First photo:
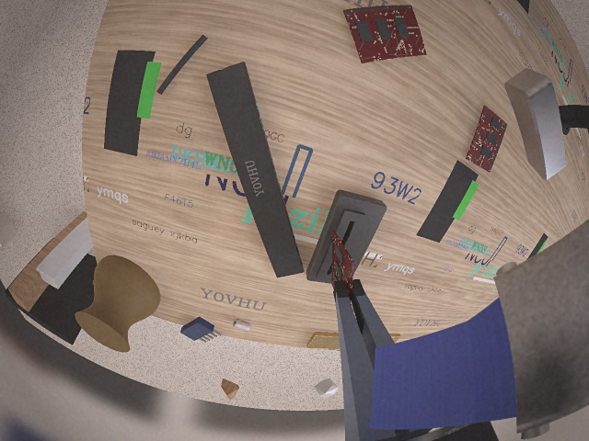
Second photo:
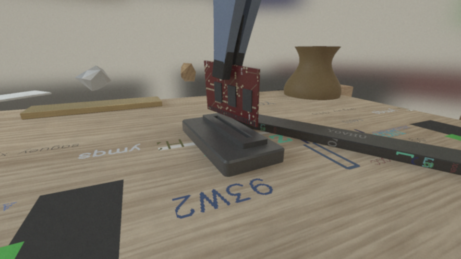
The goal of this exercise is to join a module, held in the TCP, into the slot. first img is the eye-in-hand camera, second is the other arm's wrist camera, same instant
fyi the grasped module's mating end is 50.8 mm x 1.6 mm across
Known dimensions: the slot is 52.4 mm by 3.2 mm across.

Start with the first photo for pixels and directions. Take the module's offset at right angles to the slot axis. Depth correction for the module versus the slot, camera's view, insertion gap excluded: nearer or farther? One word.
nearer
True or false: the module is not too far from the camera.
False
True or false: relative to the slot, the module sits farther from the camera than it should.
True
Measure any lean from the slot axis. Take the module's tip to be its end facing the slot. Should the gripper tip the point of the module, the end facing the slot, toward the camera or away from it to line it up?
Toward the camera
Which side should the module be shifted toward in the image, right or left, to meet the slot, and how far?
Right, 7 mm
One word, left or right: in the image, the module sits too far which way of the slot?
left
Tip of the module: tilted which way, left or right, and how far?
7° to the left
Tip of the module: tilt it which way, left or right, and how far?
7° to the right
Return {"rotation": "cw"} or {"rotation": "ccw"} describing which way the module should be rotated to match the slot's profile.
{"rotation": "cw"}
